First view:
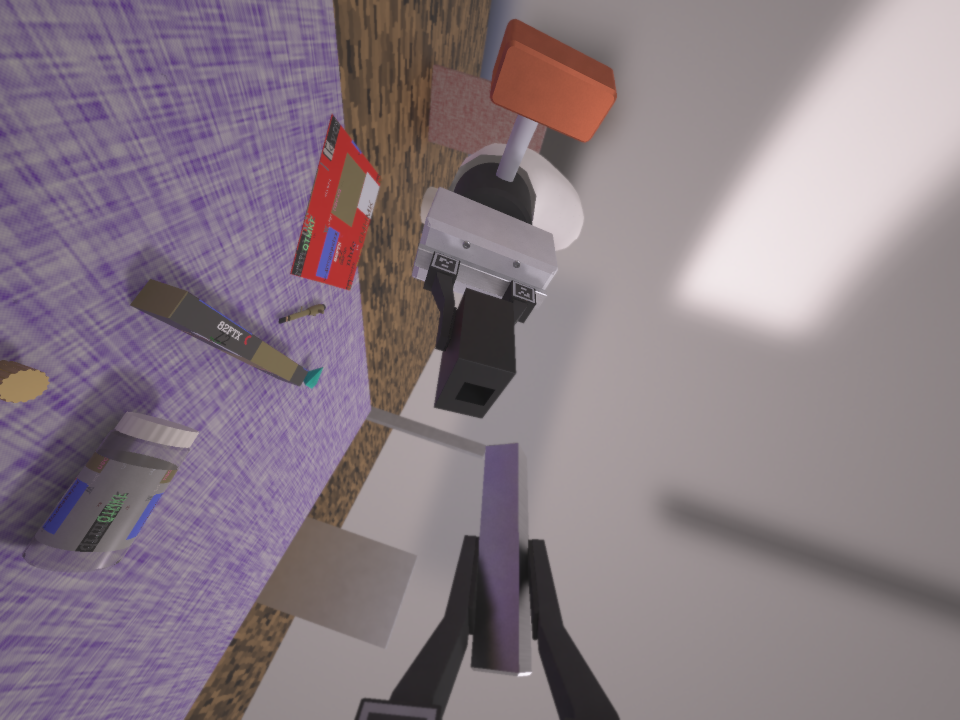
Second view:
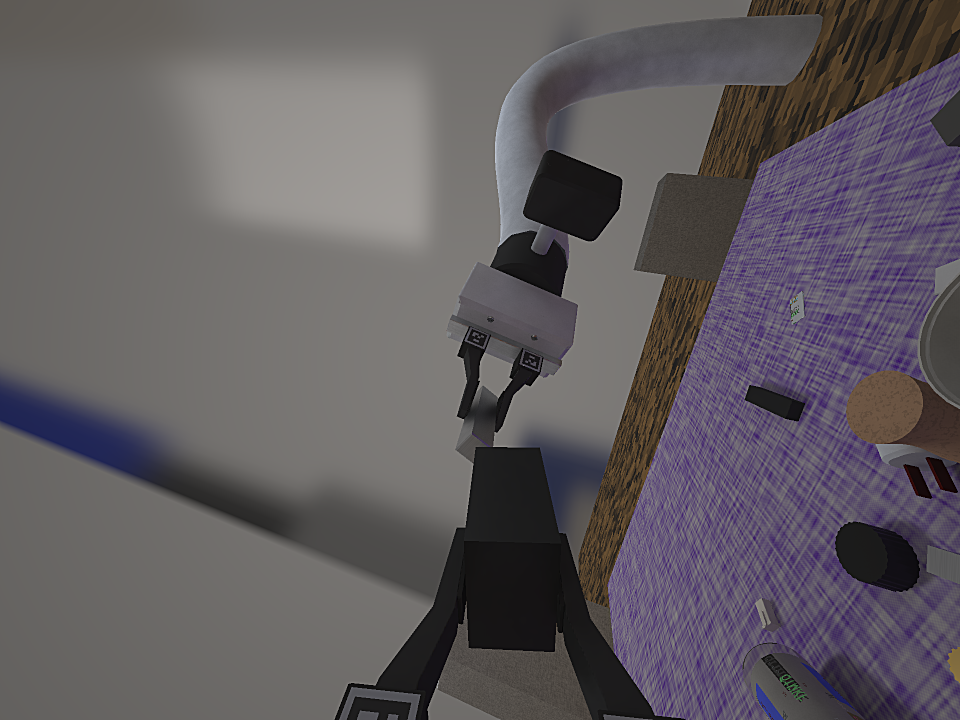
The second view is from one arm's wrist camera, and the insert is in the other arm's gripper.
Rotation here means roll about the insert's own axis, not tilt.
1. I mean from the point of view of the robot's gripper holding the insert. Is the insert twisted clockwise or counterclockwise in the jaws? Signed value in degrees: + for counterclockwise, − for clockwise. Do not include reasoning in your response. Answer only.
+17.4
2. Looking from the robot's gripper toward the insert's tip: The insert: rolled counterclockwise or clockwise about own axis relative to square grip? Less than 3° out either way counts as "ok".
Counterclockwise
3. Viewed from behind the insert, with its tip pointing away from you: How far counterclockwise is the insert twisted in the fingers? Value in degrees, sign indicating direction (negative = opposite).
+17.4
